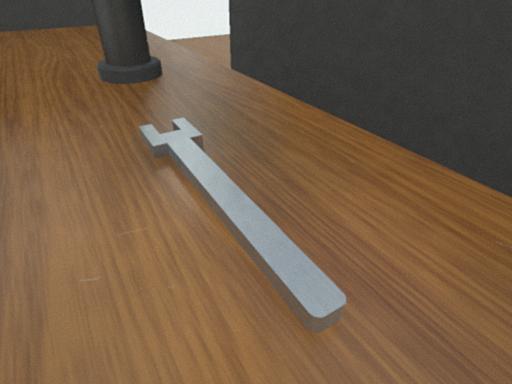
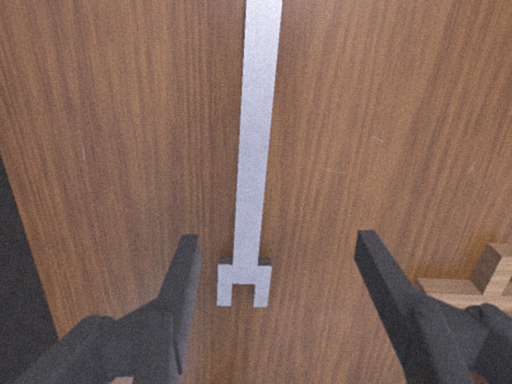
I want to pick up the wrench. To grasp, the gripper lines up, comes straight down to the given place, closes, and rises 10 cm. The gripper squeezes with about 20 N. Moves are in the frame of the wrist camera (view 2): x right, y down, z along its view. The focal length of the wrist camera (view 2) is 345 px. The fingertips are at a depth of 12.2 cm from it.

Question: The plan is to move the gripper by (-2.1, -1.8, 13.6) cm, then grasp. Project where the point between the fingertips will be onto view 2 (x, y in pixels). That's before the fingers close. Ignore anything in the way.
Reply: (239, 194)

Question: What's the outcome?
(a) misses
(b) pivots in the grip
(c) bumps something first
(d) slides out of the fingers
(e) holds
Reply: e

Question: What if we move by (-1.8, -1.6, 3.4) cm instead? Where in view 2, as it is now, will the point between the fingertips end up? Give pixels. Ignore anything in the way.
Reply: (234, 200)

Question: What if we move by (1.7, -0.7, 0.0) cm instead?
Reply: (325, 226)
